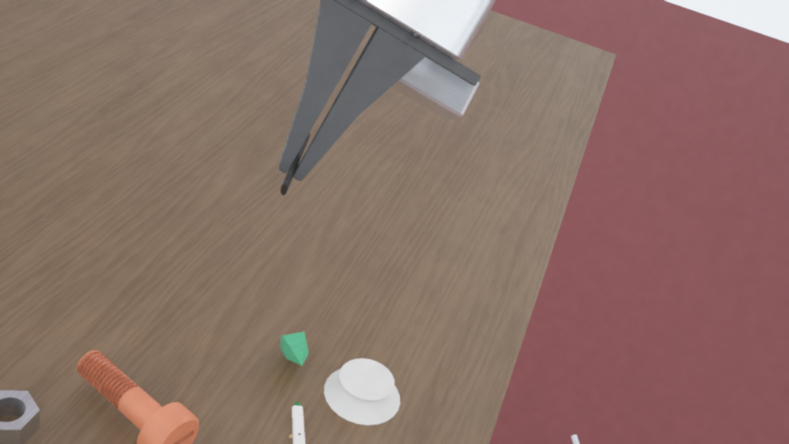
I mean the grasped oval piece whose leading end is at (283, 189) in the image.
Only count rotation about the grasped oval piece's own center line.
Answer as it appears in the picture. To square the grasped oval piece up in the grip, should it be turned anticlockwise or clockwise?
clockwise
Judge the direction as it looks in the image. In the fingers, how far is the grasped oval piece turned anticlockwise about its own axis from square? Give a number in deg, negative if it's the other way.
18.3
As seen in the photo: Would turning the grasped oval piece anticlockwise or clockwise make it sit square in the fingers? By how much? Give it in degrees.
18.3 deg clockwise
